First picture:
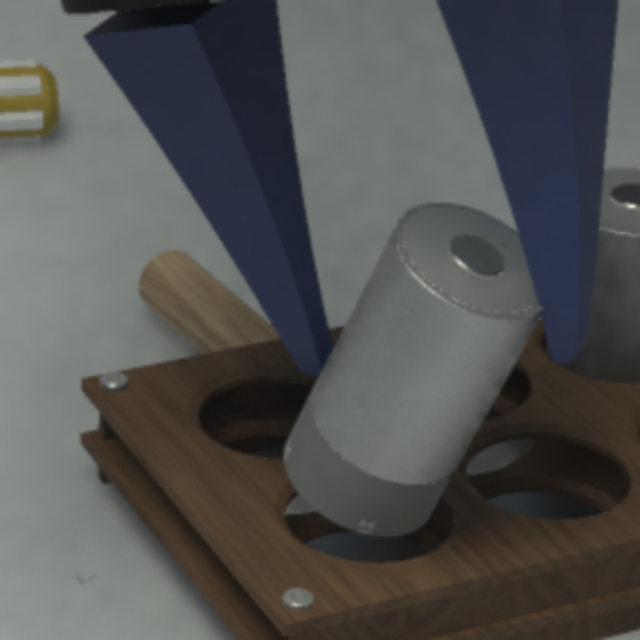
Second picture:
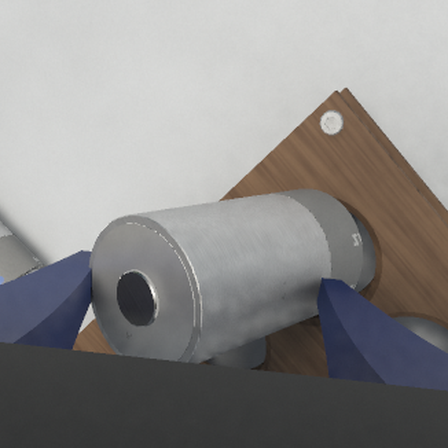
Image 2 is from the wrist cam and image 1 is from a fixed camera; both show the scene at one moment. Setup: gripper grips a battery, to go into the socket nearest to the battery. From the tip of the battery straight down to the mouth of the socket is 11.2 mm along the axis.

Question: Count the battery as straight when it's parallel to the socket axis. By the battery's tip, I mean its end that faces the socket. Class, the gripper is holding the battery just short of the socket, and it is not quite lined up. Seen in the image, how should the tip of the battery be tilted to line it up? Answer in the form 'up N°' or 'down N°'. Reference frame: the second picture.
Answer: up 4°
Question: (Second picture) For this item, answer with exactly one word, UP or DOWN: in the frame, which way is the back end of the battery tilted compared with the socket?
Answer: UP
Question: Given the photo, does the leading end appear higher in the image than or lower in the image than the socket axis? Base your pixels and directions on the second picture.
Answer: higher
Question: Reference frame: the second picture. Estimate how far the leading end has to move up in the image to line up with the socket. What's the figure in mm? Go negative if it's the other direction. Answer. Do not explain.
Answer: -6.4
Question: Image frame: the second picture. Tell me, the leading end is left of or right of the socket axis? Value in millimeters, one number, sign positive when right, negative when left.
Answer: 1.2
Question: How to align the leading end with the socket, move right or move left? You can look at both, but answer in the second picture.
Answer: left
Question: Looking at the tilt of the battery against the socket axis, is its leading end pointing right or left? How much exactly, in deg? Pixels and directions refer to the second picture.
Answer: right, 21 deg
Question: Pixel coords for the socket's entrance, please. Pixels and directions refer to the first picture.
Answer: (369, 510)
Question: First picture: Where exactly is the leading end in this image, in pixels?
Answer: (358, 478)
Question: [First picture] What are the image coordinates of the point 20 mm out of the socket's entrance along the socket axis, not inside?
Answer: (375, 428)
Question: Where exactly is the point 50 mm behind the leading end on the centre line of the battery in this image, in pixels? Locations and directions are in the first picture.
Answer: (453, 300)
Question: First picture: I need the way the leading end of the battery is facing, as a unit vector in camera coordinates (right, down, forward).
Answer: [-0.37, 0.66, 0.66]
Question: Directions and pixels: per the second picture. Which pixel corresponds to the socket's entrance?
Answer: (312, 262)
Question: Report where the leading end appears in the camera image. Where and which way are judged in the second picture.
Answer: (308, 251)
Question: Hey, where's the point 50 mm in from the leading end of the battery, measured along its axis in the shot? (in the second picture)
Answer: (178, 287)
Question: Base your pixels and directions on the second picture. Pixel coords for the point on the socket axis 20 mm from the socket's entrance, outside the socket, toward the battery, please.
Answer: (295, 284)
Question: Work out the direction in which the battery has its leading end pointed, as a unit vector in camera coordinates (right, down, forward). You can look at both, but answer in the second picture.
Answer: [0.64, -0.24, 0.73]
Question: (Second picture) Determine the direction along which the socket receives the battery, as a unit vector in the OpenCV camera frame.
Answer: [0.33, -0.37, 0.87]
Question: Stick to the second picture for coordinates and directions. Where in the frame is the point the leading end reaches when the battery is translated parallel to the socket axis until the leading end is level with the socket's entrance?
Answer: (317, 240)
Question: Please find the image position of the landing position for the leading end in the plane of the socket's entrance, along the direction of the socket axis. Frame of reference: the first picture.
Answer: (355, 524)
